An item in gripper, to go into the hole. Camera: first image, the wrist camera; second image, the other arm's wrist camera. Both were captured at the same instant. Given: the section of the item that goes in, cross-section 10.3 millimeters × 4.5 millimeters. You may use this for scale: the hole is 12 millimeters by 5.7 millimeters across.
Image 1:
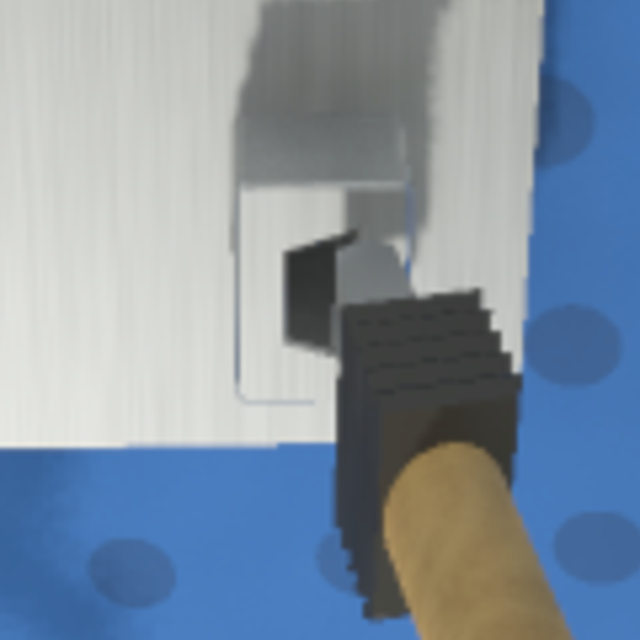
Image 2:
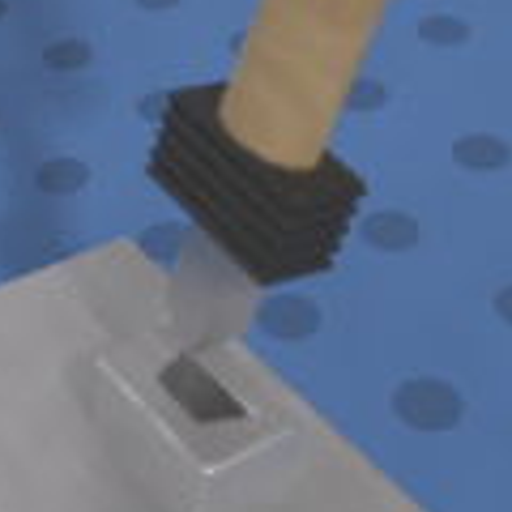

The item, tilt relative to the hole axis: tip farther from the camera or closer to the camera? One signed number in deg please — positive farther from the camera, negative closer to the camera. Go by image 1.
-6
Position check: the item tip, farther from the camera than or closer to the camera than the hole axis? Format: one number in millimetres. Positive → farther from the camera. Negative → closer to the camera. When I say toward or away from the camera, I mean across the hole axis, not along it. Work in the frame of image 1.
-4.4
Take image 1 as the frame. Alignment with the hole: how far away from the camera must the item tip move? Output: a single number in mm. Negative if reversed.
4.4
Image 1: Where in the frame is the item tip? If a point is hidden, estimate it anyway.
(348, 266)
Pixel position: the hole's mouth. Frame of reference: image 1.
(322, 297)
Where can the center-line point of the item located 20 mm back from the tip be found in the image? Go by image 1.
(414, 434)
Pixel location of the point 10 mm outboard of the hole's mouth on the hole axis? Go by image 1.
(328, 369)
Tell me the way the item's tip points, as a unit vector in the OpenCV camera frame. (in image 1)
[-0.21, -0.57, 0.80]
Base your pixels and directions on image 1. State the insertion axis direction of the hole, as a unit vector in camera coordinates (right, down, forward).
[-0.03, -0.50, 0.86]
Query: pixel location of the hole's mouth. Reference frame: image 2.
(197, 388)
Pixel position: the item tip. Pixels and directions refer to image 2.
(187, 339)
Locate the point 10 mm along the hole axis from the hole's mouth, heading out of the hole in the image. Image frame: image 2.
(207, 321)
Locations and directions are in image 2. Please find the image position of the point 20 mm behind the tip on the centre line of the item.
(243, 197)
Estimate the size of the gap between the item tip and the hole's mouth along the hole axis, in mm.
2.8
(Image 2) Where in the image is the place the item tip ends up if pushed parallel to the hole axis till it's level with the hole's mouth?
(185, 357)
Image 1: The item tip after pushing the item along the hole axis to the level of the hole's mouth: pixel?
(346, 247)
